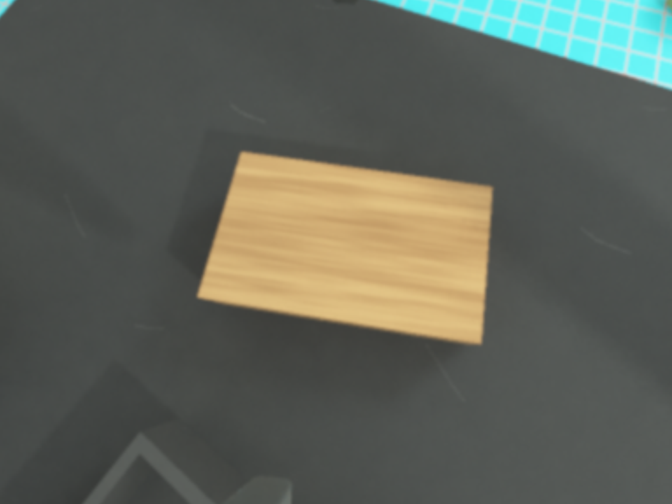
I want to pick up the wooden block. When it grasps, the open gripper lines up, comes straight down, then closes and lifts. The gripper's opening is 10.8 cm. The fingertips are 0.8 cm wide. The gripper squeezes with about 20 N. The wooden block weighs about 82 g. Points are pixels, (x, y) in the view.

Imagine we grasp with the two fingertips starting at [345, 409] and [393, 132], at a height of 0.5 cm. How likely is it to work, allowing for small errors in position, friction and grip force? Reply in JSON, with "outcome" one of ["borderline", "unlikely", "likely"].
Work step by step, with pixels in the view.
Way in: clear.
The fingers overlap it by 2.2 cm from their tips.
Width at the pads: 5.2 cm
Once gripped, the pads press on it head-on.
Weight: about 82 g
Center of mass: [354, 247], 0.7 cm horizontally from the middle of where it's gripped
The pads can hold that.
Answer: {"outcome": "likely"}
